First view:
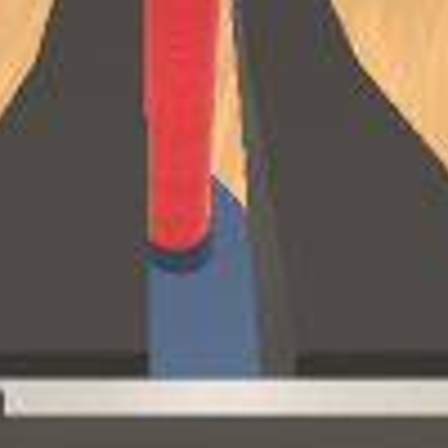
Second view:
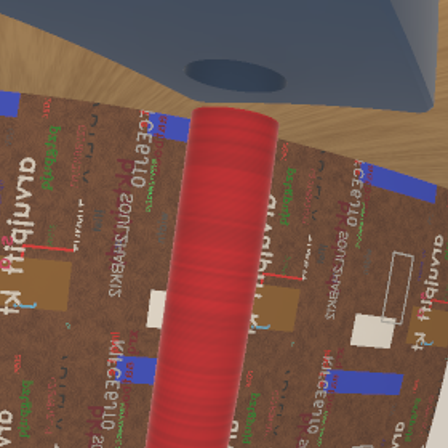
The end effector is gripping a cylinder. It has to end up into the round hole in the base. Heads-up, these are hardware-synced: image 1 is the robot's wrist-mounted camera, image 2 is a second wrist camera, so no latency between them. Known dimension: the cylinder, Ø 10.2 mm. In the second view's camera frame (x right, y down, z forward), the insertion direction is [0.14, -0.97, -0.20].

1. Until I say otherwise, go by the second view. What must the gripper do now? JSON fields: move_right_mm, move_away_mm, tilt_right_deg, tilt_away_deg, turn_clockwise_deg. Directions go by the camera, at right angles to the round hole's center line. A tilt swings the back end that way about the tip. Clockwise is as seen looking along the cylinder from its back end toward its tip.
{"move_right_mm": -0.6, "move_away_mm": 0.3, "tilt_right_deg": 0, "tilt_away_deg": 0, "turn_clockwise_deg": 0}
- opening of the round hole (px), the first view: (178, 238)
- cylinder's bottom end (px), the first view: (175, 219)
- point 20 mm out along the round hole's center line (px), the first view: (181, 150)
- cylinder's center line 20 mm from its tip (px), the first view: (177, 128)
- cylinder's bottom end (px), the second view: (235, 118)
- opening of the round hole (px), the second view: (235, 77)
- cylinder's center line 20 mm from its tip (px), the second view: (211, 288)
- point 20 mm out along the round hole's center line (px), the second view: (212, 242)
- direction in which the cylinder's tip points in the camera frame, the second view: [0.14, -0.97, -0.20]
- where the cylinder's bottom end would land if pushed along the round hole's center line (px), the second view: (240, 77)
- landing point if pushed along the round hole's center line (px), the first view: (174, 240)
